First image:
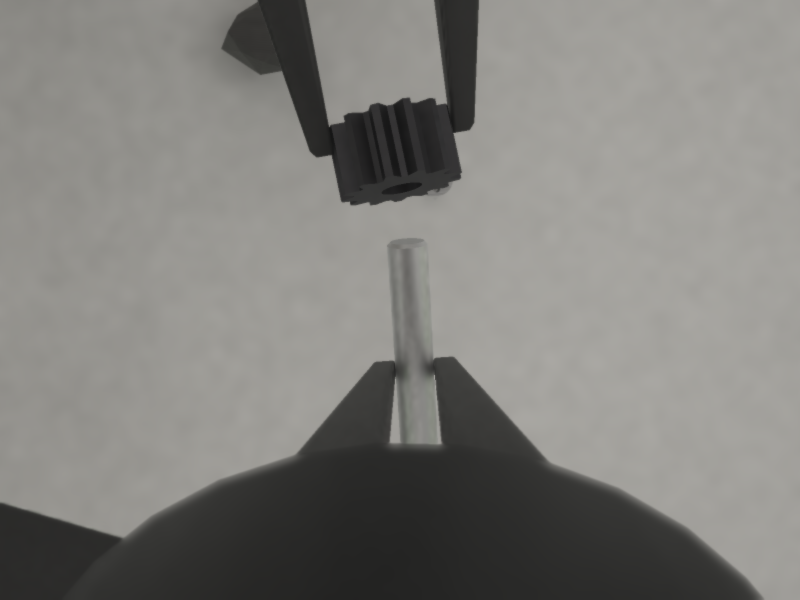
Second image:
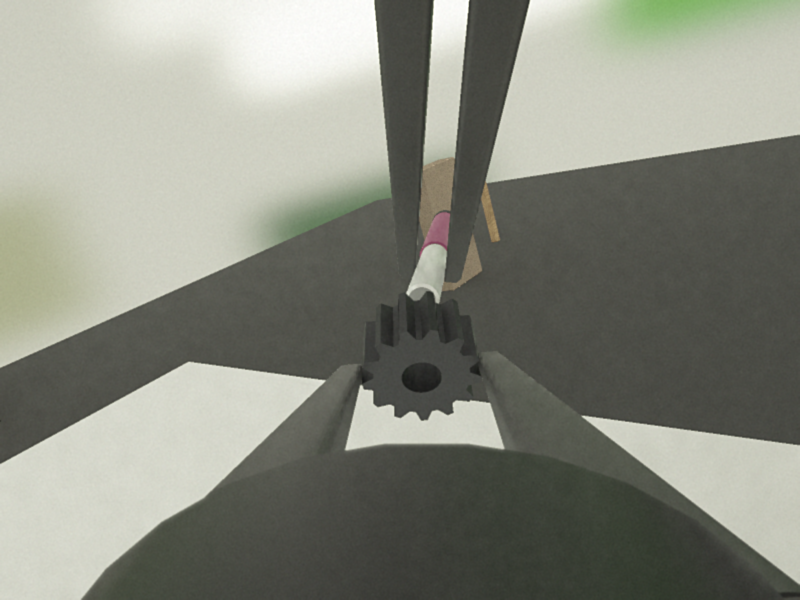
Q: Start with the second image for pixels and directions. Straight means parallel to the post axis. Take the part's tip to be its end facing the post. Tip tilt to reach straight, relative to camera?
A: 16° away from the camera.

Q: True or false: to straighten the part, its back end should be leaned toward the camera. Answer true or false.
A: true

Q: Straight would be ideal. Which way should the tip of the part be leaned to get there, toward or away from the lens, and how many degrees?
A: Away from the lens, 16°

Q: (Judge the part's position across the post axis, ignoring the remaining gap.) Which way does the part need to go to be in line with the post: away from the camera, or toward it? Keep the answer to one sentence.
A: It needs to go toward the camera.

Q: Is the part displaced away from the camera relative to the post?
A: Yes

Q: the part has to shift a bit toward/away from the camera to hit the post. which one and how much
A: toward, 7 mm

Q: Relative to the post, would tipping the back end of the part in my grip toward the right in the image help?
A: No

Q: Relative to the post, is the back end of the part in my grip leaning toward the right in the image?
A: Yes

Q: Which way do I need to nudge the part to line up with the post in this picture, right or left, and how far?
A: Left, 2 mm

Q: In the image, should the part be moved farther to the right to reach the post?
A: No
